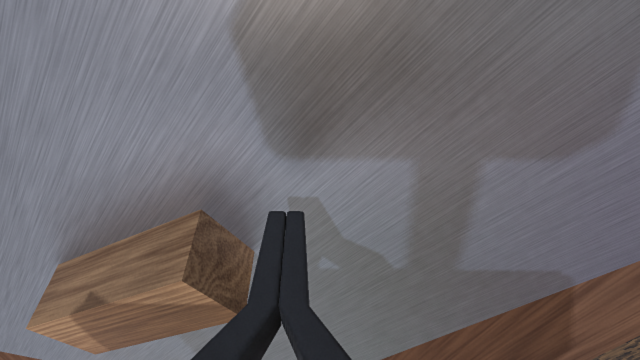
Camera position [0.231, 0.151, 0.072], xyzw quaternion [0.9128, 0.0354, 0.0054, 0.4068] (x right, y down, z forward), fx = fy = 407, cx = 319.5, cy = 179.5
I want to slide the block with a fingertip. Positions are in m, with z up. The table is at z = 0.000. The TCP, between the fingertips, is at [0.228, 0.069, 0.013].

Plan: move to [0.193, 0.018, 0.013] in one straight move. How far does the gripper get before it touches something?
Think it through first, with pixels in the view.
Path of the gripper's tip: [287, 225] to [181, 308]
Height above the table: 0.013 m to 0.013 m
After 0.024 m, a finger hits the block at [220, 304].
Answer: About 0.024 m
